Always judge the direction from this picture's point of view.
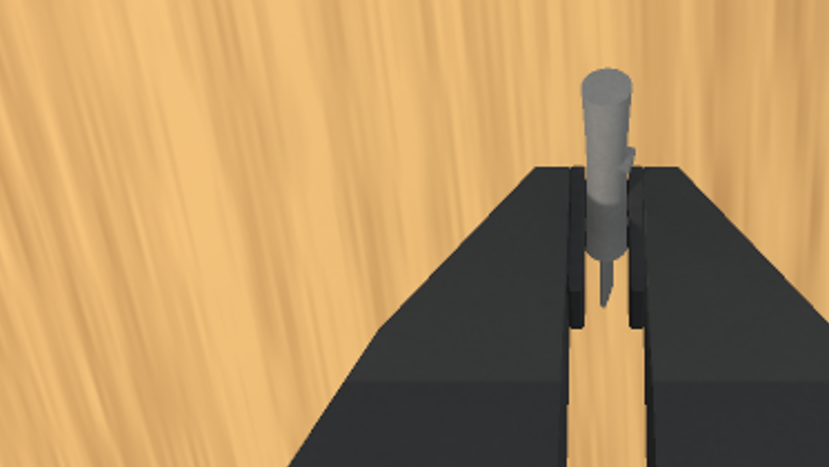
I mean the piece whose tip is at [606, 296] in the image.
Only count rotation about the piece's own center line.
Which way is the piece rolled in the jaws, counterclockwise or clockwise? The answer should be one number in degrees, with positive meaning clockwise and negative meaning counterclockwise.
16
